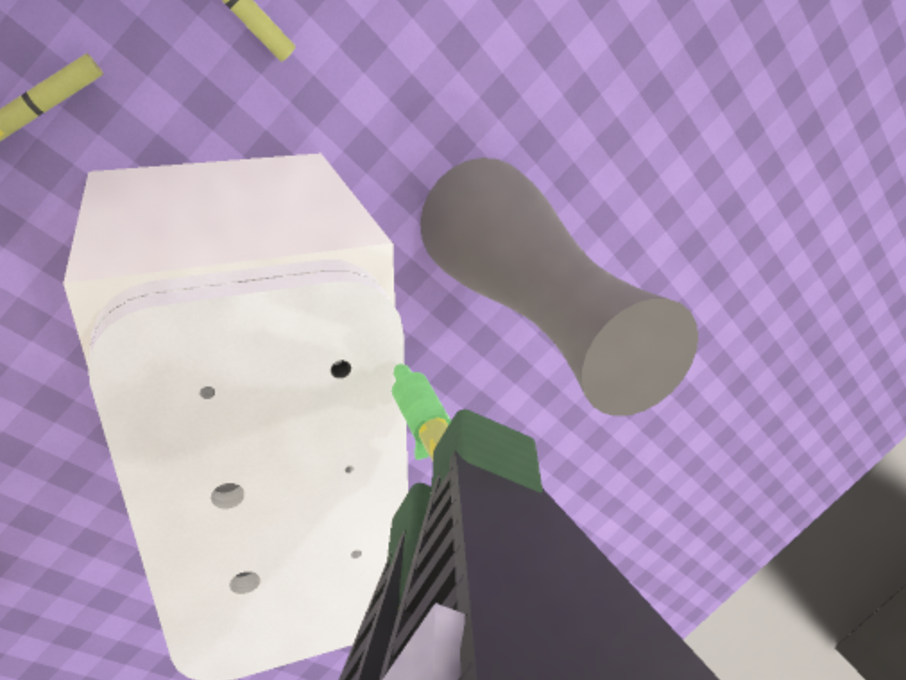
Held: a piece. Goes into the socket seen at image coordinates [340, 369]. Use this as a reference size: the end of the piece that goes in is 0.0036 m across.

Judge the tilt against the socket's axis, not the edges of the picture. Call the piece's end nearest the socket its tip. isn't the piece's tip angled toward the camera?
yes
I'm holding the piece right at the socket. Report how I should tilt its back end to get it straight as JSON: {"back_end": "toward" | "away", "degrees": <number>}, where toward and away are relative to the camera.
{"back_end": "toward", "degrees": 10}
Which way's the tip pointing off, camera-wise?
Toward the camera.
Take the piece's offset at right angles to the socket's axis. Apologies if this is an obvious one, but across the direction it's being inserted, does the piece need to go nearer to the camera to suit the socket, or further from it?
nearer
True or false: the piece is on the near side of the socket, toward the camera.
False
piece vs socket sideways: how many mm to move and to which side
10.9 mm, left
